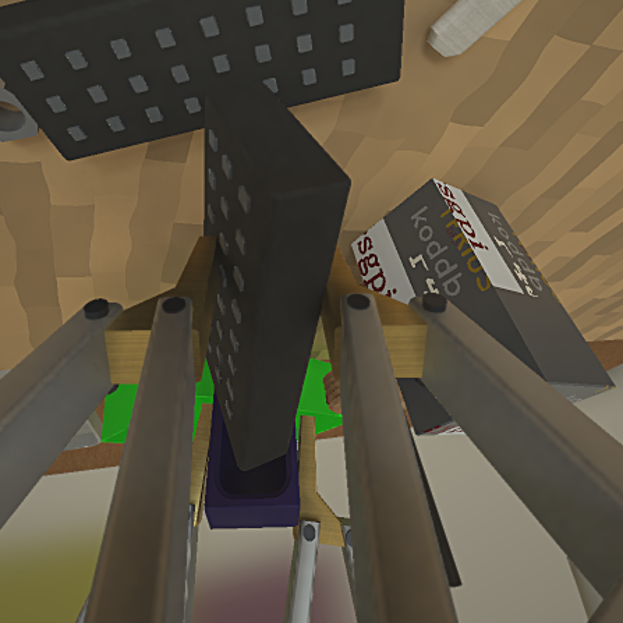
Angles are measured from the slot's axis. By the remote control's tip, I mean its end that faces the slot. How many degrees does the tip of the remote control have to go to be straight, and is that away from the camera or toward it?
4°, away from the camera
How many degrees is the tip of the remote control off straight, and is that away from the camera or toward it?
4°, toward the camera
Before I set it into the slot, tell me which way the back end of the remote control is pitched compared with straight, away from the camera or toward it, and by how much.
Away from the camera by 4°
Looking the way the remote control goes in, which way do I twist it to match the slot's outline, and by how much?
Clockwise, 21°
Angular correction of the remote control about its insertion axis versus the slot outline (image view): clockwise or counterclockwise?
clockwise
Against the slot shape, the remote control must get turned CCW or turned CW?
CW
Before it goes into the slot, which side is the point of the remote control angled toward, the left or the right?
It's angled toward the left.
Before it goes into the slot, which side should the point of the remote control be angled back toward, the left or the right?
It should be angled back toward the right.
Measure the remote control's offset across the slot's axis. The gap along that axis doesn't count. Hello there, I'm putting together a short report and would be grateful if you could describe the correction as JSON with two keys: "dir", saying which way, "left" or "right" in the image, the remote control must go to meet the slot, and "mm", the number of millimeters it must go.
{"dir": "right", "mm": 3.9}
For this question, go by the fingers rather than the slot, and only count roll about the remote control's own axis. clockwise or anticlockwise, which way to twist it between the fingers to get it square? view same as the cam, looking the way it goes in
clockwise
